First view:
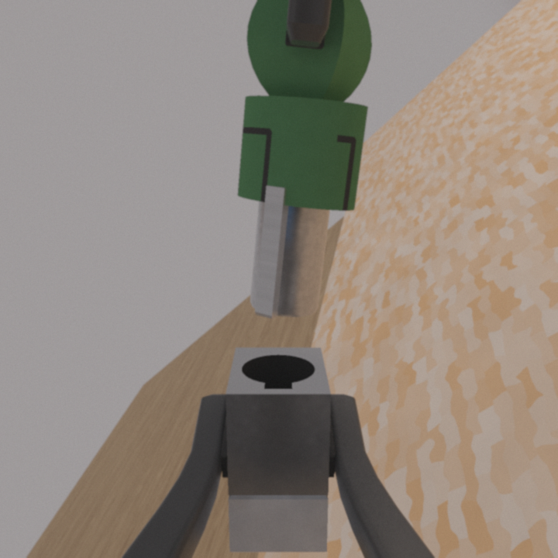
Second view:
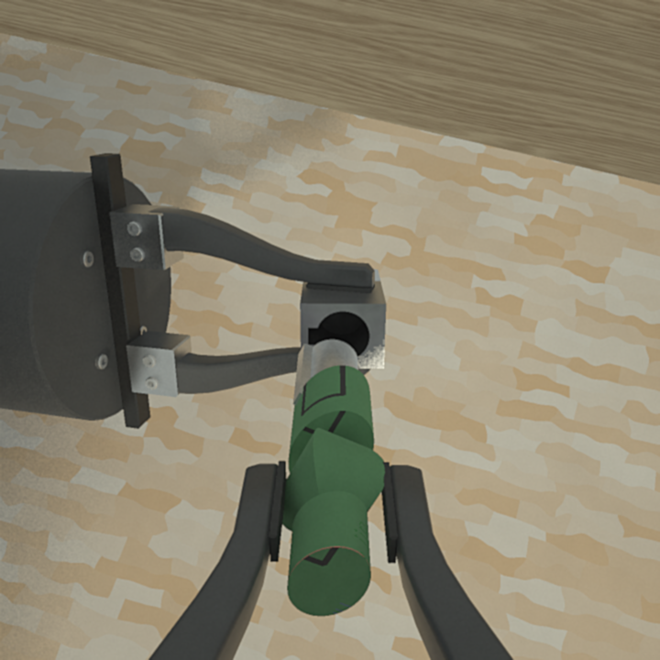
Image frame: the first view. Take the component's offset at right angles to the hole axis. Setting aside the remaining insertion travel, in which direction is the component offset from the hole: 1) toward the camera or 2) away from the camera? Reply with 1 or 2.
1

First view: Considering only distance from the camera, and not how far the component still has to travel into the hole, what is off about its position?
It is too close to the camera

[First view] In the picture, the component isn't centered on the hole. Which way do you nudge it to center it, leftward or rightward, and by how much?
Leftward, 1.1 mm

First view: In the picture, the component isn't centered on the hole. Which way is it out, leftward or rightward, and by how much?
Rightward, 1.1 mm

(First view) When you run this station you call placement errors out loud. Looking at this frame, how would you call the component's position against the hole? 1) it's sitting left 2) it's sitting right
2

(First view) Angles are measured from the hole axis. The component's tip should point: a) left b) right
b

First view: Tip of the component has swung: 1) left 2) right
1

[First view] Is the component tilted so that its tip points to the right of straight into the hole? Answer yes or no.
no
